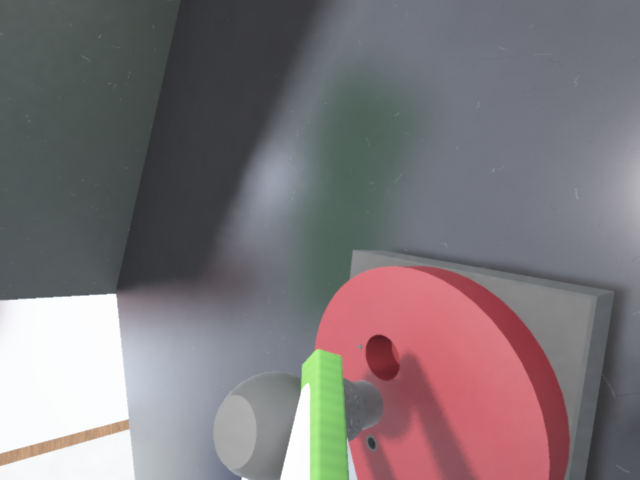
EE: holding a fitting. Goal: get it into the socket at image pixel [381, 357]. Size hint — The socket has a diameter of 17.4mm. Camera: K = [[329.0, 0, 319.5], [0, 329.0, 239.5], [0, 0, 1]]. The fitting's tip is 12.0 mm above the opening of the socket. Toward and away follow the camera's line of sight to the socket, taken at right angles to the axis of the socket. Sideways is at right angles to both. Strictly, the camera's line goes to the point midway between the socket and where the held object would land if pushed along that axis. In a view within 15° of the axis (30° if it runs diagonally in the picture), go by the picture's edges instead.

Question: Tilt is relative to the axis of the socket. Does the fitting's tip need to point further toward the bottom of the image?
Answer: No
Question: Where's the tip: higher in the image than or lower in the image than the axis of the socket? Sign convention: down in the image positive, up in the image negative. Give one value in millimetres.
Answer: 13.0
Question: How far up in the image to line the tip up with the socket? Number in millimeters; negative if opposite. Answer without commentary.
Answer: 13.0
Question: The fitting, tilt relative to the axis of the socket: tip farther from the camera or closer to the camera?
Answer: Farther
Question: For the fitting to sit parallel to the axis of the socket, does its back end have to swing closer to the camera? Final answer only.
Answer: No
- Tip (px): (365, 403)
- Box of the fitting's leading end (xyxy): [347, 381, 383, 425]
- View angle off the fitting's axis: 30°
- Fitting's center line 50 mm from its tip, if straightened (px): (235, 455)
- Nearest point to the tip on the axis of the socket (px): (360, 363)
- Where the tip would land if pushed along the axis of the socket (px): (386, 394)
